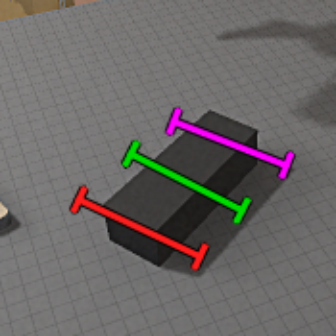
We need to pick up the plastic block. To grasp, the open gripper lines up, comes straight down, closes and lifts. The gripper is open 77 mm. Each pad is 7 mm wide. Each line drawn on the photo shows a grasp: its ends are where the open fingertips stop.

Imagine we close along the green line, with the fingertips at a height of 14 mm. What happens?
It's held firmly, and lifts cleanly.
